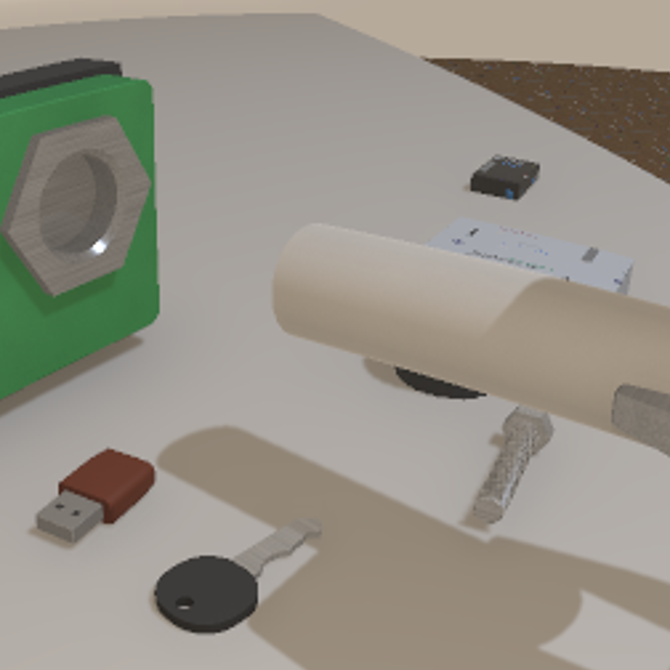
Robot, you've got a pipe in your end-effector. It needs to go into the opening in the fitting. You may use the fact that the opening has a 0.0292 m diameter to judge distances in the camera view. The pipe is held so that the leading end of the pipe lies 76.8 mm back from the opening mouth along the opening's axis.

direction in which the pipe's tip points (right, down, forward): [-0.80, -0.32, 0.51]

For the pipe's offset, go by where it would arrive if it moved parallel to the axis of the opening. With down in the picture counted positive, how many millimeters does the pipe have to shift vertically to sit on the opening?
-1.6 mm
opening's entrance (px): (84, 206)
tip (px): (308, 280)
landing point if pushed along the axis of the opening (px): (92, 214)

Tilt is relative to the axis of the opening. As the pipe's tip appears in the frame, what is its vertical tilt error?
Tip tilted down

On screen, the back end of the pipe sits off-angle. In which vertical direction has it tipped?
Up

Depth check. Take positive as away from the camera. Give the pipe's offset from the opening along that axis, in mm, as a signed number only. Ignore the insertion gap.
+4.2

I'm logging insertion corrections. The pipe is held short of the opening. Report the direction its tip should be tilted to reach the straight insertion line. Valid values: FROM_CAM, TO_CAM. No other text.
TO_CAM
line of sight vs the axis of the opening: 43.2°
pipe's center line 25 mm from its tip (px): (397, 302)
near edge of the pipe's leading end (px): (275, 269)
